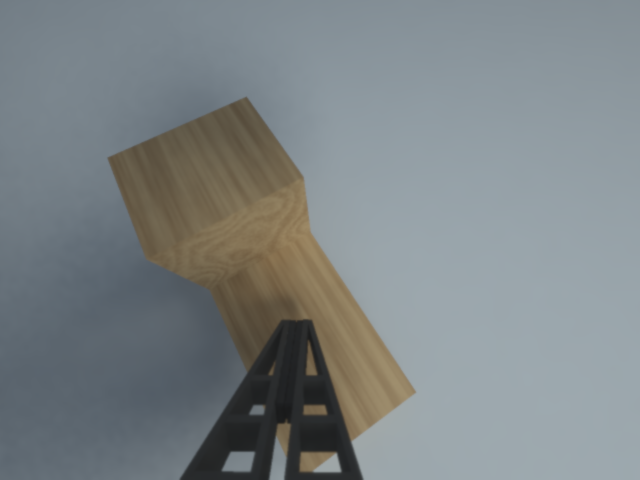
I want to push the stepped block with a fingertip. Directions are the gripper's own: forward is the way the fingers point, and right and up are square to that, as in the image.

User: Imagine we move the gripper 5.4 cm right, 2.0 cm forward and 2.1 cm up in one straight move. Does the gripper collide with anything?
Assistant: No

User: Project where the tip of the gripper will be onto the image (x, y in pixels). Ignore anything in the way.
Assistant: [436, 249]

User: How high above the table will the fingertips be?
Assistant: 2.6 cm

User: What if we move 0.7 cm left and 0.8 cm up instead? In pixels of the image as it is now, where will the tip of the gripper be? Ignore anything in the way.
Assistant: [276, 309]

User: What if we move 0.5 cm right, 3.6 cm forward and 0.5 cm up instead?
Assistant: [315, 268]

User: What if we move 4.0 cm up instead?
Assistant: [291, 220]

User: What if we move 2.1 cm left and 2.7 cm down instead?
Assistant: [246, 382]

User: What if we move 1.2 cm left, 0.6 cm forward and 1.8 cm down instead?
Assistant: [270, 353]

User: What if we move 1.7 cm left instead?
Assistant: [251, 327]
